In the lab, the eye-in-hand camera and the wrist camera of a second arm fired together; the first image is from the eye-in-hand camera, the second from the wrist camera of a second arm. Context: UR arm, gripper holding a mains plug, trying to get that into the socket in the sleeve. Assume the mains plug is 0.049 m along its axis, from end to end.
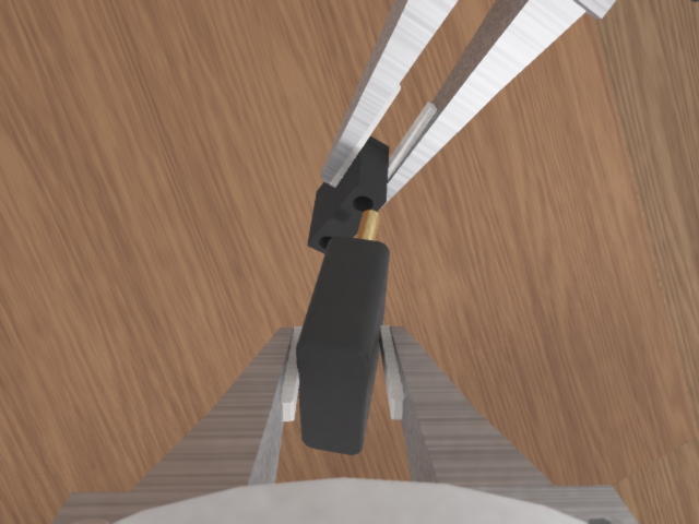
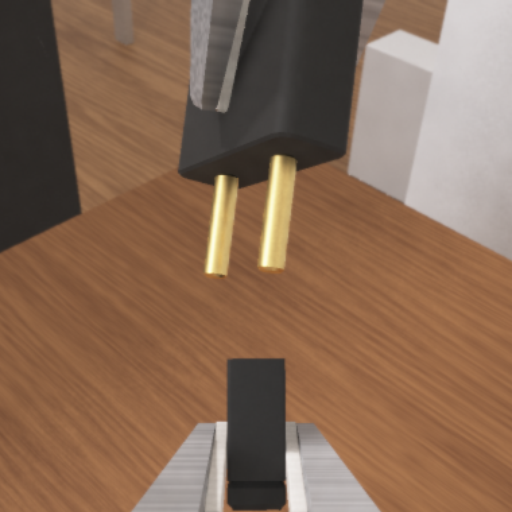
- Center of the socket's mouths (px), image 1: (345,224)
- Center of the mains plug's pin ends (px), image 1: (369,243)
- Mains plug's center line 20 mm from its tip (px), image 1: (356,300)
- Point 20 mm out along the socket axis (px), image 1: (338,277)
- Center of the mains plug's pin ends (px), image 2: (240,274)
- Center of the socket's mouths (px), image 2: (255,360)
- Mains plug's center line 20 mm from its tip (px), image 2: (254,160)
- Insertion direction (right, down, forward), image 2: [0.00, 1.00, -0.07]
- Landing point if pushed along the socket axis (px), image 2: (241,359)
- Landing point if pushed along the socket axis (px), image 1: (372,205)

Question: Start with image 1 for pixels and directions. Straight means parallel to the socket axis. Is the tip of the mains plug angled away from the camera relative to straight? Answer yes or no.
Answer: yes

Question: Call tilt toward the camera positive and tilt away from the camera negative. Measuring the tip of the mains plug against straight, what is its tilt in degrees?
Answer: -4°

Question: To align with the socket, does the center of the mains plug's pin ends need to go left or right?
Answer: Left

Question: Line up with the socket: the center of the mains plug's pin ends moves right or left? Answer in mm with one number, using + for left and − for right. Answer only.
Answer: 7.1

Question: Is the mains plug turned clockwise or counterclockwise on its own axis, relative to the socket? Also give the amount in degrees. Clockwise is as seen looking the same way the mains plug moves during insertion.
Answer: 31° counterclockwise

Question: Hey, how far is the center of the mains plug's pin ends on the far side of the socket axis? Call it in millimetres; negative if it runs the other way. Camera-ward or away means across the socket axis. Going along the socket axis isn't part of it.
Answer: -8.1

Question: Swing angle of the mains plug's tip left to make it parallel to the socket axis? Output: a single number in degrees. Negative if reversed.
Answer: 6

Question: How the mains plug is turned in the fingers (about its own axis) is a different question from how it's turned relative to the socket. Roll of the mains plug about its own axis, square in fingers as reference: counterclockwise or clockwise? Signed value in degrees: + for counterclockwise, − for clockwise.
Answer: -1
